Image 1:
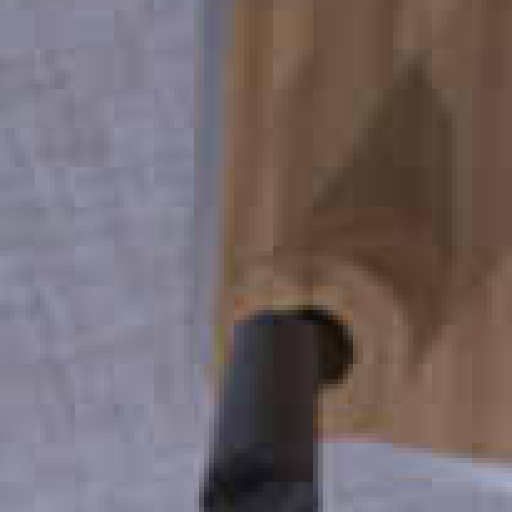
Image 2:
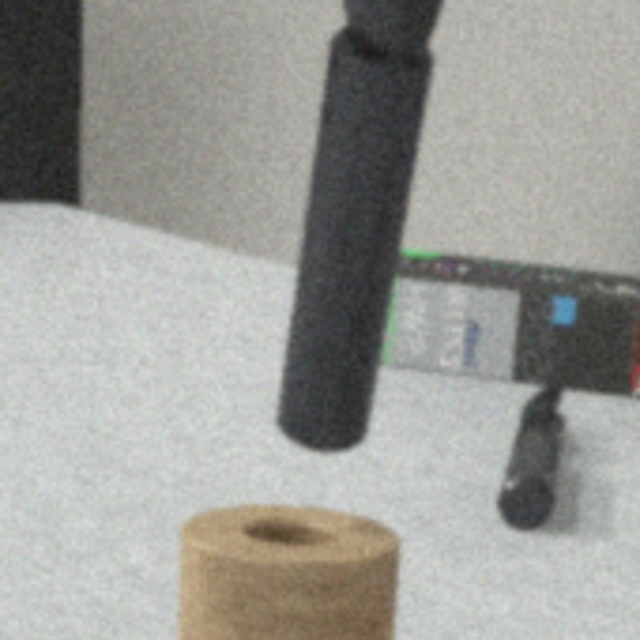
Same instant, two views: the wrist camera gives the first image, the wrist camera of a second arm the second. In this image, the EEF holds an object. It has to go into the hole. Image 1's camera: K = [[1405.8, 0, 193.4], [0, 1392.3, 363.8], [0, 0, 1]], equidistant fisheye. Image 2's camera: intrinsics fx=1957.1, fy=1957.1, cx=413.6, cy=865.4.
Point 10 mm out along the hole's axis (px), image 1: (287, 374)
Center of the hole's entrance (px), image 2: (291, 531)
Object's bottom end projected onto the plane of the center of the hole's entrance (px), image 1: (301, 322)
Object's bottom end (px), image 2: (320, 435)
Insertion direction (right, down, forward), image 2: [-0.08, 0.91, 0.41]
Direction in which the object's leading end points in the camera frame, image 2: [-0.18, 0.76, 0.62]
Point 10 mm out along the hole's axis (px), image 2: (296, 445)
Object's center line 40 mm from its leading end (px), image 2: (377, 79)
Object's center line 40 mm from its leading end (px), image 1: (261, 488)
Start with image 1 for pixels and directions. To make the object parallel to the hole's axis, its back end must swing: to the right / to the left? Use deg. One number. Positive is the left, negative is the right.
16
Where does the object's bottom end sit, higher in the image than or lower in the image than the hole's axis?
Higher
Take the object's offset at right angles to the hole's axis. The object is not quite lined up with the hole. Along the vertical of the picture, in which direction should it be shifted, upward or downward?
Downward
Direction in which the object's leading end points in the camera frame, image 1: [0.08, -0.32, 0.94]
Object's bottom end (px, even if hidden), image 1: (274, 349)
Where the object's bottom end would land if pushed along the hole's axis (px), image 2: (315, 528)
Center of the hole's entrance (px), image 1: (311, 348)
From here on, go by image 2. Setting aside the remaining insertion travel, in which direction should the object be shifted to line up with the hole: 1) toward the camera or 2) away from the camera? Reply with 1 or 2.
1
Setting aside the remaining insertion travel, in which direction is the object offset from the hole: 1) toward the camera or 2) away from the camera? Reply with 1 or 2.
2
